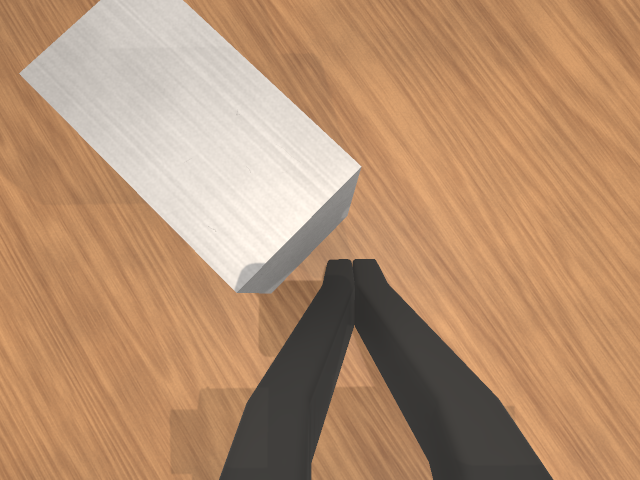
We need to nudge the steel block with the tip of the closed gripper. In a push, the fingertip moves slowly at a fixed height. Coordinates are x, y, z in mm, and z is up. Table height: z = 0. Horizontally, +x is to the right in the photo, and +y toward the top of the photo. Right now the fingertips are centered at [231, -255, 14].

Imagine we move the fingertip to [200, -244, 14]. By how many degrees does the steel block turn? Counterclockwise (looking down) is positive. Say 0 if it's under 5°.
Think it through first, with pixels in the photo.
The push goes from [351, 282] to [267, 251].
In the photo, it goes mostly left.
The center of mass is at [219, 160]. Projected to the push's height, it's at [232, 177].
The push's line passes below the center of mass.
Pushing left, below the center of mass, turns it clockwise.
Answer: -14
